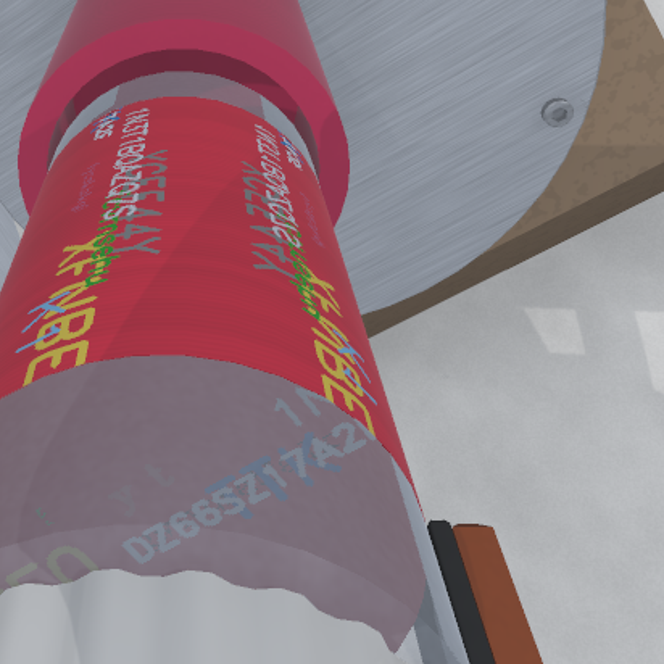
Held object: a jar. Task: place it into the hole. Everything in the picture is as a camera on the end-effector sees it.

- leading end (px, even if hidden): (182, 192)
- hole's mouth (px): (182, 176)
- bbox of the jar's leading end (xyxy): [63, 79, 302, 295]
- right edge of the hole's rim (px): (318, 181)
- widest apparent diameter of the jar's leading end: 239 px
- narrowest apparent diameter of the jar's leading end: 214 px
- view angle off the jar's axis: 27 degrees
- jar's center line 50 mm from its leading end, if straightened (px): (173, 434)
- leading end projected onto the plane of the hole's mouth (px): (182, 182)
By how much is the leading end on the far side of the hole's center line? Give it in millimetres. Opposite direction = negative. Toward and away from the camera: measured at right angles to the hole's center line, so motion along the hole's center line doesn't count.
+1.1
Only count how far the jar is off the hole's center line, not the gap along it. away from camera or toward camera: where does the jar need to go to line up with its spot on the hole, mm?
toward camera, 1.1 mm
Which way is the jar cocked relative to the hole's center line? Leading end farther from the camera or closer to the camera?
farther
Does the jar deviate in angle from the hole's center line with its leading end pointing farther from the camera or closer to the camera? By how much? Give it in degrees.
farther, 4 degrees
